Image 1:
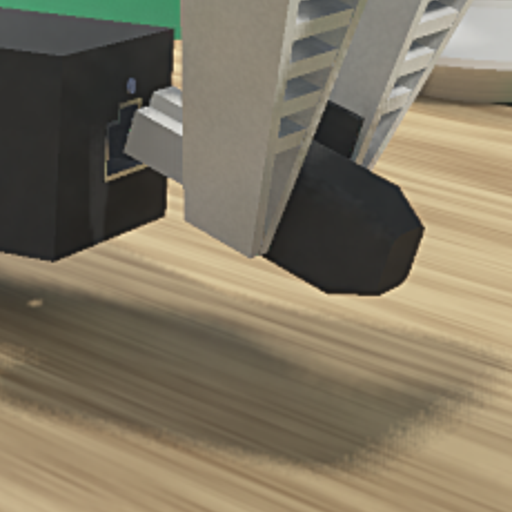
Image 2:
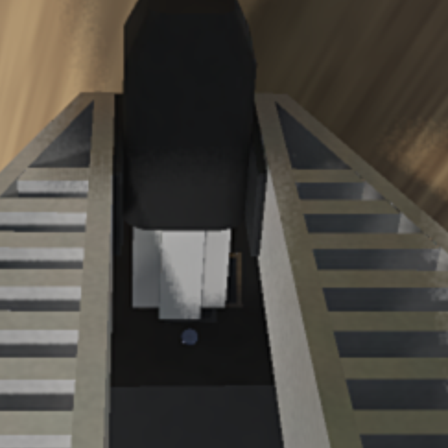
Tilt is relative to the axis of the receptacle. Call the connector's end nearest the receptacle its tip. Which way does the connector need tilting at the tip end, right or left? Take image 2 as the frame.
Right
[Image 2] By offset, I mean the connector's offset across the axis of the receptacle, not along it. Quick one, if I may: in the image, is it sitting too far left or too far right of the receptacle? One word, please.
left
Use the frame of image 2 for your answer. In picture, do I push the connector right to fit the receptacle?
Yes
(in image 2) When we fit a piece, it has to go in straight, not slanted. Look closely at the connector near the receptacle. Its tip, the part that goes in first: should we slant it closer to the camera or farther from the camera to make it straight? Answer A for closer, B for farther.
B
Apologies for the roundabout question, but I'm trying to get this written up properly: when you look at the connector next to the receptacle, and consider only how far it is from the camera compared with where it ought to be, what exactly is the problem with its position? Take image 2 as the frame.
It's too close to the camera
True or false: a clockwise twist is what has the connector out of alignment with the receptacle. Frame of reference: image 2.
False
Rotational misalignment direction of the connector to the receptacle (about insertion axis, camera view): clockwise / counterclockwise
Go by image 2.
counterclockwise
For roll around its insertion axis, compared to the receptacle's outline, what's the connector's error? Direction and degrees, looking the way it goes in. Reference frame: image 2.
Counterclockwise 4°
